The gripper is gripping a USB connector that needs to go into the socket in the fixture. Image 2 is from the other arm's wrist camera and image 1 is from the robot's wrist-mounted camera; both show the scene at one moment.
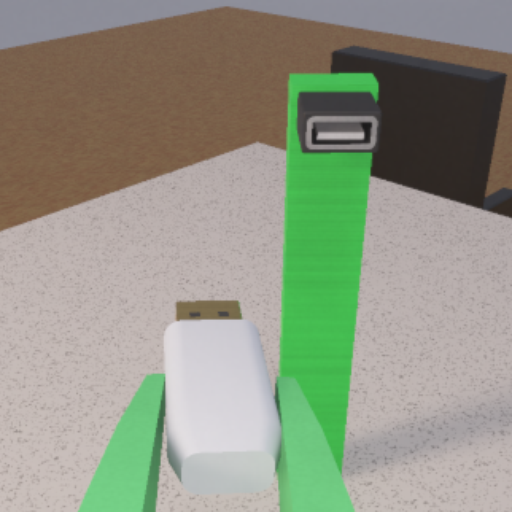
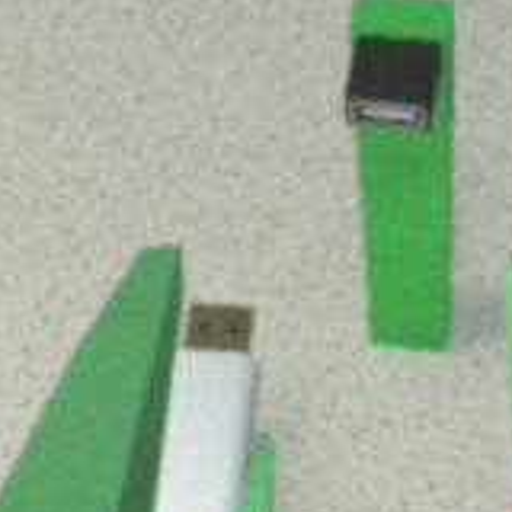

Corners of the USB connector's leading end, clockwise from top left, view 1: (175, 300), (238, 299), (238, 320), (175, 321)
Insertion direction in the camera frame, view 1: [0.01, -0.55, 0.83]

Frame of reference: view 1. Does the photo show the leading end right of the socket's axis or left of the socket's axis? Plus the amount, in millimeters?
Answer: Left, 30.4 mm
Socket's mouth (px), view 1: (341, 133)
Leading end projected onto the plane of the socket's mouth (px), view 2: (254, 179)
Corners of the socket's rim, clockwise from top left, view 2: (353, 104), (420, 110), (420, 126), (355, 120)

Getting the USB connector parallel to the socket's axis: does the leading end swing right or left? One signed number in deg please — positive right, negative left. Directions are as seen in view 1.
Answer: +5.3

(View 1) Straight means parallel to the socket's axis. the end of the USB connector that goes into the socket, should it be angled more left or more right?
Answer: right
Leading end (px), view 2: (222, 310)
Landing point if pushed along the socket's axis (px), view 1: (210, 241)
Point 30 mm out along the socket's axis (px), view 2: (362, 248)
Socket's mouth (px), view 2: (387, 115)
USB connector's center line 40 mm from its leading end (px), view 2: (195, 501)

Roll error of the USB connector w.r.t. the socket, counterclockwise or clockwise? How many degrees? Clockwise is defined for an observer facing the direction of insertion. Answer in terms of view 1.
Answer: Clockwise, 1.8°
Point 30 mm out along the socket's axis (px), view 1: (361, 186)
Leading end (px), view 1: (207, 310)
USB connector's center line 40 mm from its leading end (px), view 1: (223, 436)

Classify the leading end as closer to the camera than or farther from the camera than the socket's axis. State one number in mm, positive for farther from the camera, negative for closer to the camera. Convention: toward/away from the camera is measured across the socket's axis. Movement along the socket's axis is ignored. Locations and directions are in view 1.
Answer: +20.5

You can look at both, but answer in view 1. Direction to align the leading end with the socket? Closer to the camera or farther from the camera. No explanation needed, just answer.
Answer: Closer
